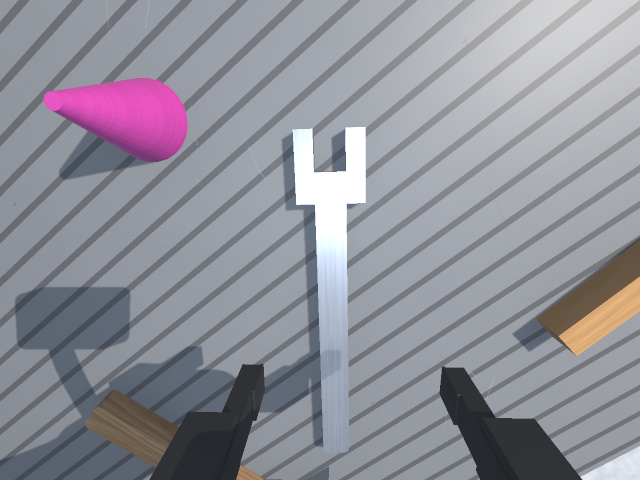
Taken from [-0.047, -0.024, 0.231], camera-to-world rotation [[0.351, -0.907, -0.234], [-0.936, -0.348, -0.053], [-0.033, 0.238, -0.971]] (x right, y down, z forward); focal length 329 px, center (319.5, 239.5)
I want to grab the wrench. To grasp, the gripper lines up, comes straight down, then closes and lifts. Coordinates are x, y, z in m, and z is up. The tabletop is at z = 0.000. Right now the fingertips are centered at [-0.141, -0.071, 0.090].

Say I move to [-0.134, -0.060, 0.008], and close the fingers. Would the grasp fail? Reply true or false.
false

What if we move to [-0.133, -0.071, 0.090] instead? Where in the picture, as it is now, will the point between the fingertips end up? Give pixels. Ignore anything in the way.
[357, 365]

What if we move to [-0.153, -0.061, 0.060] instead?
[324, 356]
